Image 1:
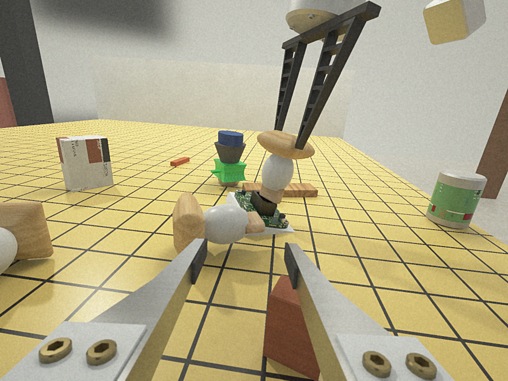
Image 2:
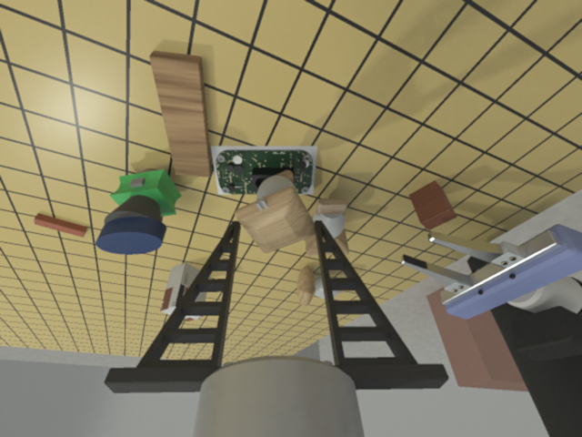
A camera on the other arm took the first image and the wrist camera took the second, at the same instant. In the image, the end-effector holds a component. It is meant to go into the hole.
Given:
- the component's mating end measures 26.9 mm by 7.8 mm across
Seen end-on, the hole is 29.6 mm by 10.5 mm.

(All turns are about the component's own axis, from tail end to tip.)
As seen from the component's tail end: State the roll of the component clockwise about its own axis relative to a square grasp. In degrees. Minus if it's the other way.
-27
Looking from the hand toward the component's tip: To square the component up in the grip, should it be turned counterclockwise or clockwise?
Clockwise
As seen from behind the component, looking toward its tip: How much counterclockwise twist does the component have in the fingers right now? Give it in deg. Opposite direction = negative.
+27
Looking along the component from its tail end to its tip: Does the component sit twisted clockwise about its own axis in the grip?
No
